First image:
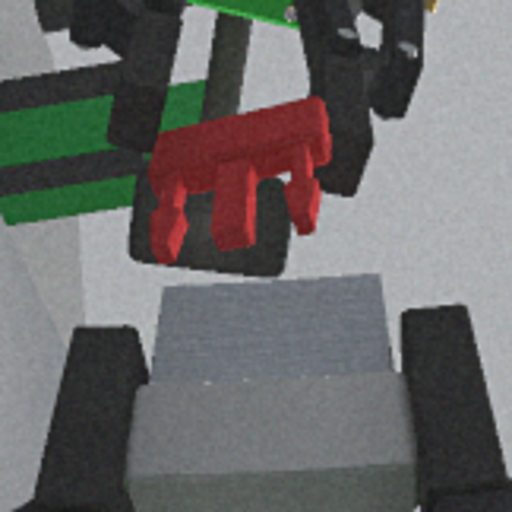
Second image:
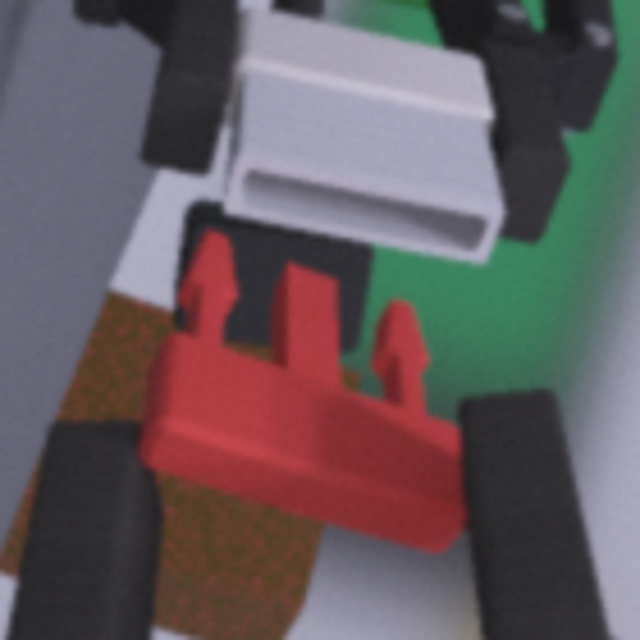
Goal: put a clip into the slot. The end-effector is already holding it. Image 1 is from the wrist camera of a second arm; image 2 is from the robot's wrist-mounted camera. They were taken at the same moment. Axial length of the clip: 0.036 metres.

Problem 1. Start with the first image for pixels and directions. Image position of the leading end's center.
[231, 239]
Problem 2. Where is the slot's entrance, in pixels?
[273, 301]
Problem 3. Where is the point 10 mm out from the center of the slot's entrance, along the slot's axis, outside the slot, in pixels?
[273, 261]
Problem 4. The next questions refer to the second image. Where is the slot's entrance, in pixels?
[364, 212]
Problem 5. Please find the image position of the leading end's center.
[304, 282]
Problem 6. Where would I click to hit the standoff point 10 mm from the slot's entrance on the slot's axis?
[367, 259]
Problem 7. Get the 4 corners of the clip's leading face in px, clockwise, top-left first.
[206, 229], [413, 305], [397, 331], [191, 257]
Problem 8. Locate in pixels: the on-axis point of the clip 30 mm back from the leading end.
[307, 457]
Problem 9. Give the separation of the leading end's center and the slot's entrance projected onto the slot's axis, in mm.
9 mm
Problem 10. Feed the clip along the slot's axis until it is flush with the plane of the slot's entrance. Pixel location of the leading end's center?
[304, 237]
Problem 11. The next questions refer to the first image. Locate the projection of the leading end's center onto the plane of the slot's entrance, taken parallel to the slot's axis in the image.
[229, 277]
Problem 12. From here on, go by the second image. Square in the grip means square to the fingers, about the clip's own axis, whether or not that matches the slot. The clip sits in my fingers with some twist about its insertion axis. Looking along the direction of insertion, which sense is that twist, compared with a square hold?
Clockwise
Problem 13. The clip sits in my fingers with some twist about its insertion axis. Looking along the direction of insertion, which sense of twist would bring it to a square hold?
Counterclockwise
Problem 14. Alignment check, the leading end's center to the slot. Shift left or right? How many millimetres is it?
right, 8 mm
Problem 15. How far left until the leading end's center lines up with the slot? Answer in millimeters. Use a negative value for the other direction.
-8
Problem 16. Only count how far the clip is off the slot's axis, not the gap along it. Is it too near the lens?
No
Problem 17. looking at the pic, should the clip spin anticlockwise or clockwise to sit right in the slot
anticlockwise
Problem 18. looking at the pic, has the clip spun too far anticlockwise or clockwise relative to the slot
clockwise
